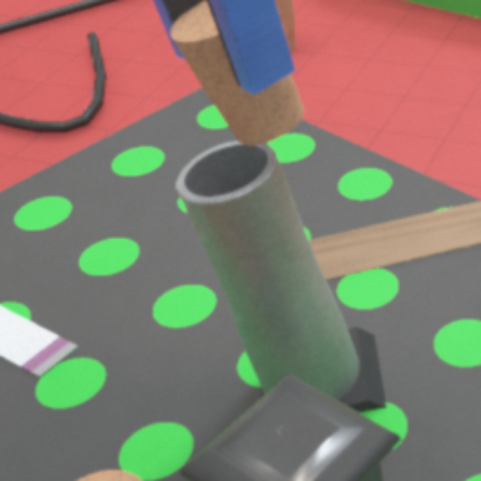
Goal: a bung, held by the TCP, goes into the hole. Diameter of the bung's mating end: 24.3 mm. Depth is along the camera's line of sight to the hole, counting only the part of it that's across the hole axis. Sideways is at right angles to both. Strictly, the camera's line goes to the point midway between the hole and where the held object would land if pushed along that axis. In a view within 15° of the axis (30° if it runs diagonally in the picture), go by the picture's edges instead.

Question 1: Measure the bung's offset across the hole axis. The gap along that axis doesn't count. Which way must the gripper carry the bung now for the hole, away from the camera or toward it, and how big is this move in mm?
Toward the camera, 7 mm.
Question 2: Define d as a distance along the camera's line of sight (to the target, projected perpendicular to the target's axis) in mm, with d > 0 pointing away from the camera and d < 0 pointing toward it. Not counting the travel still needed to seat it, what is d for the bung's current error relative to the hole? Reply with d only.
7
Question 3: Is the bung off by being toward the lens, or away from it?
Away from the lens, 7 mm.
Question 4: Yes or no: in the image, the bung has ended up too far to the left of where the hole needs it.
No
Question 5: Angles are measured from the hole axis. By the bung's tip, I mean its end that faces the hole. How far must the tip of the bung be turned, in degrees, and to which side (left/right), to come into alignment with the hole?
6.1 degrees, left
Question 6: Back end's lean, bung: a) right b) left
b
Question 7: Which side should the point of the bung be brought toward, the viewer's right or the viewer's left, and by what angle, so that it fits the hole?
The viewer's left, 6.1°
